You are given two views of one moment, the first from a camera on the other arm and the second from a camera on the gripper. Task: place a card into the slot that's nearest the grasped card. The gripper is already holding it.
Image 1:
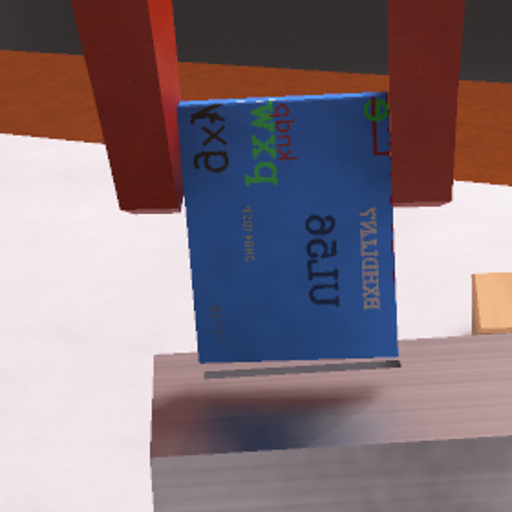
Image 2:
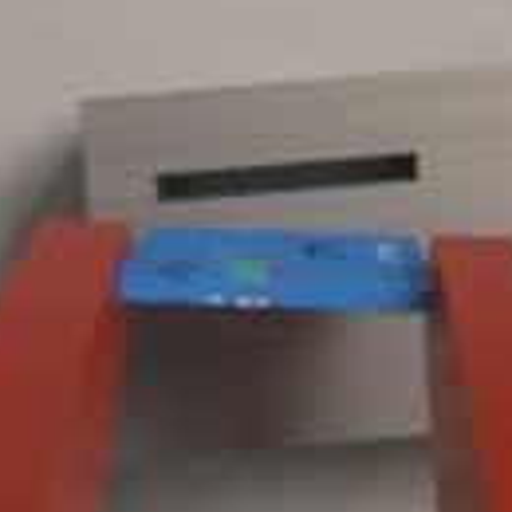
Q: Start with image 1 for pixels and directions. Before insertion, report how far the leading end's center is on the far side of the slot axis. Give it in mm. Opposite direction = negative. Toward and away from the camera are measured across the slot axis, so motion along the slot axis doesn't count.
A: -6

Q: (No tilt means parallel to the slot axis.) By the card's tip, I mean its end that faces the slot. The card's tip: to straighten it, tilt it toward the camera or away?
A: Toward, by 3°.

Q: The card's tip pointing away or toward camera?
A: away

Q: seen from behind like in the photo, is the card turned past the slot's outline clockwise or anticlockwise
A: clockwise

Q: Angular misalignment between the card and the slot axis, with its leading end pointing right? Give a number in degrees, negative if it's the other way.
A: 1

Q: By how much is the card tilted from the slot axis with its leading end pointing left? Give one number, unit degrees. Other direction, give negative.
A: -1

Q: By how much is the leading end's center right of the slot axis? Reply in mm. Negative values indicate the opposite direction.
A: 0
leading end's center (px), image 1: (298, 357)
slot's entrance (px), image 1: (302, 369)
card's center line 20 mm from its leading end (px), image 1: (288, 199)
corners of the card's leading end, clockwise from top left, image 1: (200, 357), (398, 350), (398, 357), (199, 364)
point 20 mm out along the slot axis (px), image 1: (295, 214)
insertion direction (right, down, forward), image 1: [0.05, 0.95, 0.32]
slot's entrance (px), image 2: (286, 177)
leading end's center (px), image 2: (284, 242)
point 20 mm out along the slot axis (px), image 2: (286, 185)
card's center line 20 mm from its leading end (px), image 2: (279, 272)
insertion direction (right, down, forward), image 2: [-0.02, 0.02, 1.00]
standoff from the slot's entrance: 4 mm
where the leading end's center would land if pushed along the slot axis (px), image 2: (284, 239)
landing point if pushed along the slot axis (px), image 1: (299, 386)
